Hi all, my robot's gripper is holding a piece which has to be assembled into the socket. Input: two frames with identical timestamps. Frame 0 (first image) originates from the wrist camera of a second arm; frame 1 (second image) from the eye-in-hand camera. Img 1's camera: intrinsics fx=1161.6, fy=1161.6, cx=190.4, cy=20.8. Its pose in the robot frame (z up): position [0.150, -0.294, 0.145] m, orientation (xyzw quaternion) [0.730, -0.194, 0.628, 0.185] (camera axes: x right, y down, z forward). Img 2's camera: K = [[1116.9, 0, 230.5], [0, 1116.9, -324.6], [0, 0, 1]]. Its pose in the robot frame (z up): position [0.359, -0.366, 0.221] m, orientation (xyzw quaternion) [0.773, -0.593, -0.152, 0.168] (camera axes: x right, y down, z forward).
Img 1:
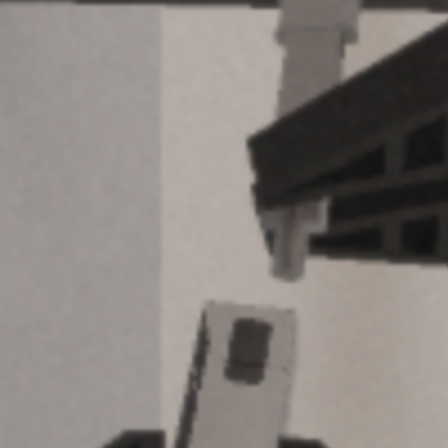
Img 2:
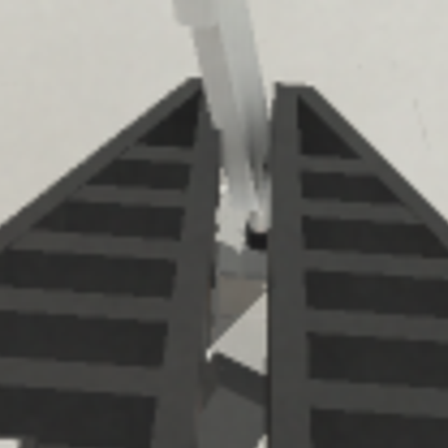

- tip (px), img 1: (286, 276)
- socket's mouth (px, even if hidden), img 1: (252, 326)
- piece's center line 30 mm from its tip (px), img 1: (312, 70)
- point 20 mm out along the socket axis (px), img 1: (275, 192)
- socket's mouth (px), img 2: (260, 232)
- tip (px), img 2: (263, 216)
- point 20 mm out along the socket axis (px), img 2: (270, 117)
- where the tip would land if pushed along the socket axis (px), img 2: (259, 257)
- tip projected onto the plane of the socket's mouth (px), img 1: (277, 329)
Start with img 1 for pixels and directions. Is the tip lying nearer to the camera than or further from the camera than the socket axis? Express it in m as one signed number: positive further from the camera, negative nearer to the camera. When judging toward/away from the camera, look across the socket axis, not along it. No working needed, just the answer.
0.000
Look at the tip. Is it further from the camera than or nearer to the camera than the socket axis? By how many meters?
0.000 m
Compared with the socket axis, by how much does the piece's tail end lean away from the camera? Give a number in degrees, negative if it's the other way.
-11
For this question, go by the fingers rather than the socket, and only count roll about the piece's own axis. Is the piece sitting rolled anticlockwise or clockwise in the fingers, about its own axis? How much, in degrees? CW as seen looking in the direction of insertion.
Unclear from this view: probably between 29 deg clockwise and 1 deg anticlockwise. A closer look or another angle would help.
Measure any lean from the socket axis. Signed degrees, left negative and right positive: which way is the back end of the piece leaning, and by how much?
-2°
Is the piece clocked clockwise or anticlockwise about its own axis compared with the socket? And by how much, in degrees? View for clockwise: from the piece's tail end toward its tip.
Hard to tell from this view: probably between 30 deg clockwise and 0 deg. I'd look again from closer, or from another side.
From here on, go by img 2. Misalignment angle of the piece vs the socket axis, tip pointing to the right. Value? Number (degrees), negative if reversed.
11
